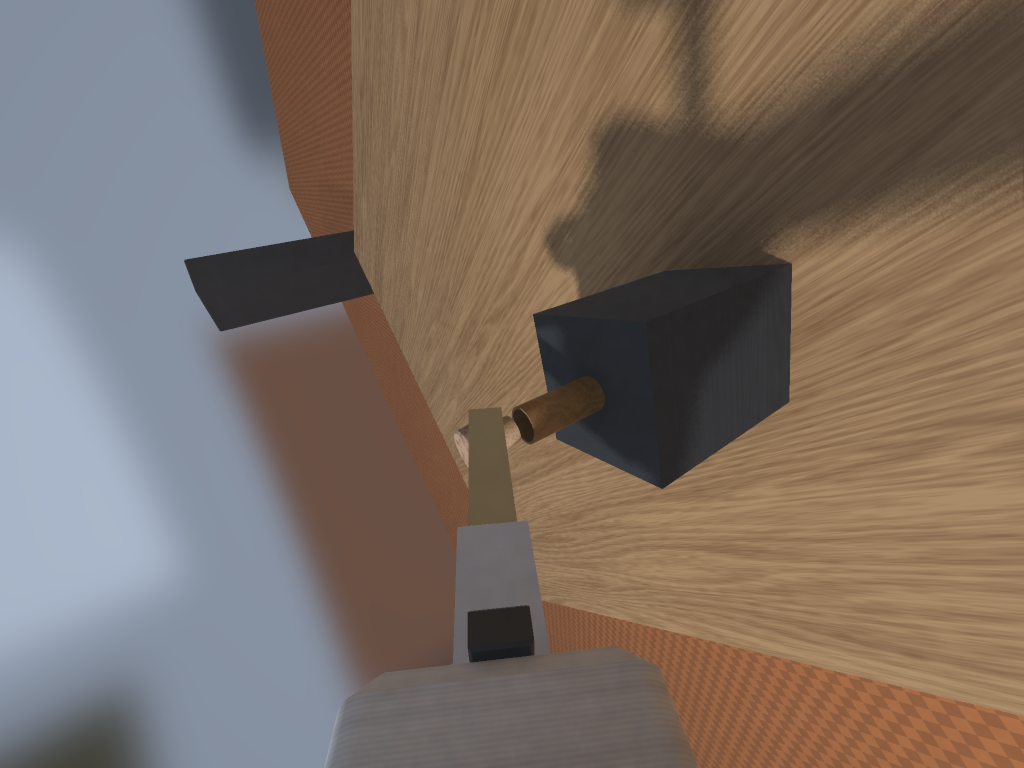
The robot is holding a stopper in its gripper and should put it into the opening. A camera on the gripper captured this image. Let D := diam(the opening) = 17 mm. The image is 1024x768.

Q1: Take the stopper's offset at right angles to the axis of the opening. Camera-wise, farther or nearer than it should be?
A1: Nearer
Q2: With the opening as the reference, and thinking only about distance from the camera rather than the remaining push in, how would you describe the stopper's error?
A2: Closer to the camera than the target
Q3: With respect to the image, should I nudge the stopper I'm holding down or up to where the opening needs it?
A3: down
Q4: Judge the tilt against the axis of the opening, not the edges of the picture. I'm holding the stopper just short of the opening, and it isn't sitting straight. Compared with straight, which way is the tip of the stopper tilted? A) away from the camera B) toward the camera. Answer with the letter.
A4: B
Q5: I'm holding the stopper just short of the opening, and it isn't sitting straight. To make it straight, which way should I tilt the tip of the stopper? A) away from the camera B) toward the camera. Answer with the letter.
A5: A
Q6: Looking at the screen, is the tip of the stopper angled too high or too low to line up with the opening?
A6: Too high
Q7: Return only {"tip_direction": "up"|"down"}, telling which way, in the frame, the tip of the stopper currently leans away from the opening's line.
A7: {"tip_direction": "up"}
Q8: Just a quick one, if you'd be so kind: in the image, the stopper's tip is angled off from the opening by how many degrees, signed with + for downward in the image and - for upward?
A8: -4°
